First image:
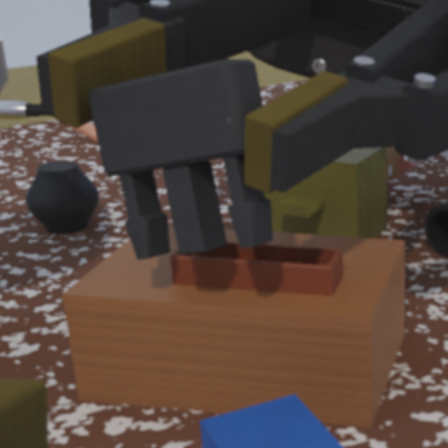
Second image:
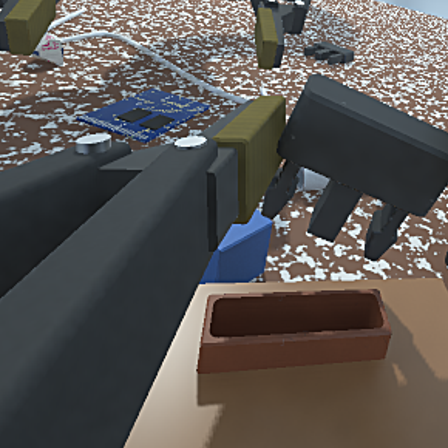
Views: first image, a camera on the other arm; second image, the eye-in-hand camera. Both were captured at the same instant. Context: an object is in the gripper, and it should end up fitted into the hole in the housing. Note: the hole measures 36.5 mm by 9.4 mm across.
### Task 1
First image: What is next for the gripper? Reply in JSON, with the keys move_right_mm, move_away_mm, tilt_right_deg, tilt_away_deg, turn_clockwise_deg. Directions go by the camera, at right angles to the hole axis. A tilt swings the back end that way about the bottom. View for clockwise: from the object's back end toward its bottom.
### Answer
{"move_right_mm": 11.8, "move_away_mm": 15.0, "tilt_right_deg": 7, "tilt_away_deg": -16, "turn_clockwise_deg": -15}
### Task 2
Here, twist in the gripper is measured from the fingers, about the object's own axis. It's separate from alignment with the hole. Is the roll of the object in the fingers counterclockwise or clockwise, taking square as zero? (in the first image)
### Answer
clockwise
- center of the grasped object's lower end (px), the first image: x=203, y=250
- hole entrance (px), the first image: x=257, y=252
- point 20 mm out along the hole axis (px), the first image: x=251, y=171
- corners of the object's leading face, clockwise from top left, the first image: x=135, y=260, x=159, y=253, x=274, y=240, x=253, y=247
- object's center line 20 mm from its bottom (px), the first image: x=185, y=158
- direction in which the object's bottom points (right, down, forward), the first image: [0.16, 0.97, 0.16]
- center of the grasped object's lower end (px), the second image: x=321, y=226
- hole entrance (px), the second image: x=300, y=313
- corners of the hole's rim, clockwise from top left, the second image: x=214, y=297, x=375, y=292, x=385, y=327, x=208, y=338
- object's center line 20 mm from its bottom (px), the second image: x=354, y=171
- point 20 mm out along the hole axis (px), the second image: x=315, y=234
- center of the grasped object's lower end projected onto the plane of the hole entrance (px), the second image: x=317, y=250
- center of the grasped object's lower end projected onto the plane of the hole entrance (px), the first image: x=206, y=281
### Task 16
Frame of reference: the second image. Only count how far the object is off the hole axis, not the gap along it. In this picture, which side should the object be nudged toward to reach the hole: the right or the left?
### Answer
It should be nudged toward the left.
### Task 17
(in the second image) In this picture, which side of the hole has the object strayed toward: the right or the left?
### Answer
It has strayed toward the right.
